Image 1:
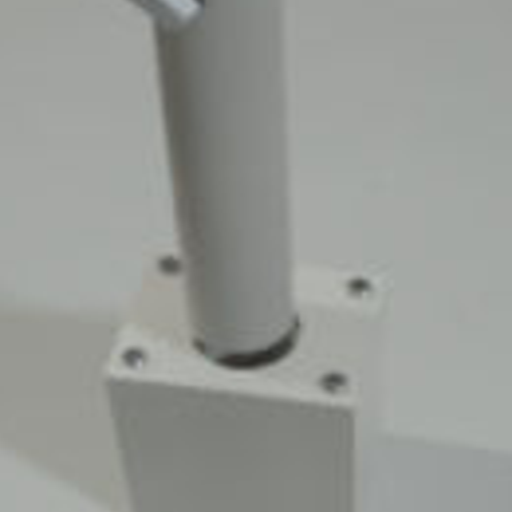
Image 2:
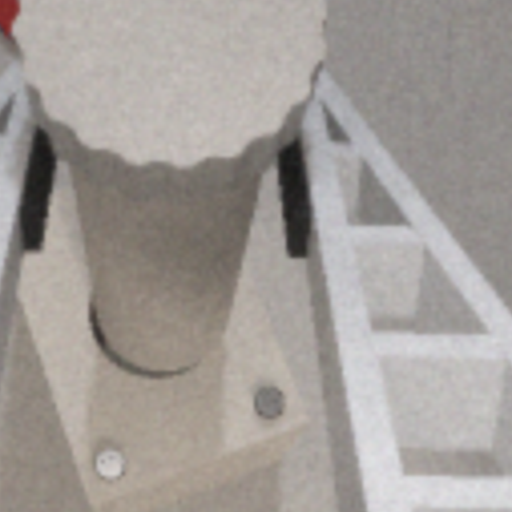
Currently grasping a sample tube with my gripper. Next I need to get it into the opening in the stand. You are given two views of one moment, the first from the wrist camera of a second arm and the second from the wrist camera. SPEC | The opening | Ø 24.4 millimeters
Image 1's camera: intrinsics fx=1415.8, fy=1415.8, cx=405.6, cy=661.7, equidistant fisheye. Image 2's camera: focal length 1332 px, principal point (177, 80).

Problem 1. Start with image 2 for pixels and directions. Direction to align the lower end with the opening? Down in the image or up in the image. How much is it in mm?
0 mm
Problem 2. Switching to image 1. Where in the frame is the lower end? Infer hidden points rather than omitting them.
(240, 316)
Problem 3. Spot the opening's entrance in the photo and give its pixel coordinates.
(246, 330)
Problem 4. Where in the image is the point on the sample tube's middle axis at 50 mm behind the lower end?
(226, 140)
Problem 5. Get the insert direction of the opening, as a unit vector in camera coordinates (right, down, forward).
[-0.03, 0.50, 0.86]
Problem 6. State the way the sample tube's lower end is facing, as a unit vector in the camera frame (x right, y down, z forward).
[-0.03, 0.50, 0.86]
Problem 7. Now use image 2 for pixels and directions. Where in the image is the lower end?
(163, 305)
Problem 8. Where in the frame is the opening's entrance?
(156, 310)
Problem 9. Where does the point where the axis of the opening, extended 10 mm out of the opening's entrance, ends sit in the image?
(156, 297)
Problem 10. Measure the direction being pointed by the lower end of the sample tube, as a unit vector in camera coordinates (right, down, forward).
[-0.02, 0.38, 0.92]
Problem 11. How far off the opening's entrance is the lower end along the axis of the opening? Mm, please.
5 mm
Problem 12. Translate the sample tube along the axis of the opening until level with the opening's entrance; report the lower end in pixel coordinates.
(163, 311)
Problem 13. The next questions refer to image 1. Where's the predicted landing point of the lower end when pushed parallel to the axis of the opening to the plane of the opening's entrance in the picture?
(242, 333)
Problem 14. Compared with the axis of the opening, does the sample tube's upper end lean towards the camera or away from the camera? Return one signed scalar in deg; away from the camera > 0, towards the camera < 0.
0
